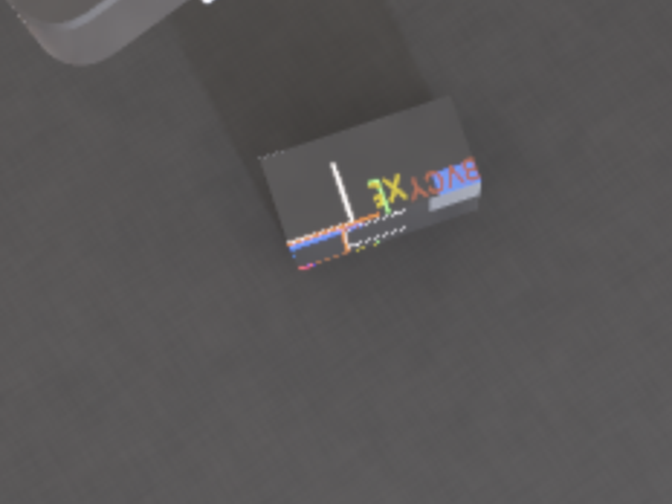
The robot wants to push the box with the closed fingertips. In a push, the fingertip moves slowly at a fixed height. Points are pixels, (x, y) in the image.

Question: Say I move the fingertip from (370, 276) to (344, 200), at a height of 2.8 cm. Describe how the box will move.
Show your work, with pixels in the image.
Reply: In the image, it goes mostly up.
The center of mass is at (372, 185).
The push's line passes left of the center of mass.
Pushing up, left of the center of mass, turns it clockwise.
Answer: It slides, and turns clockwise by about 25° (seen from above).
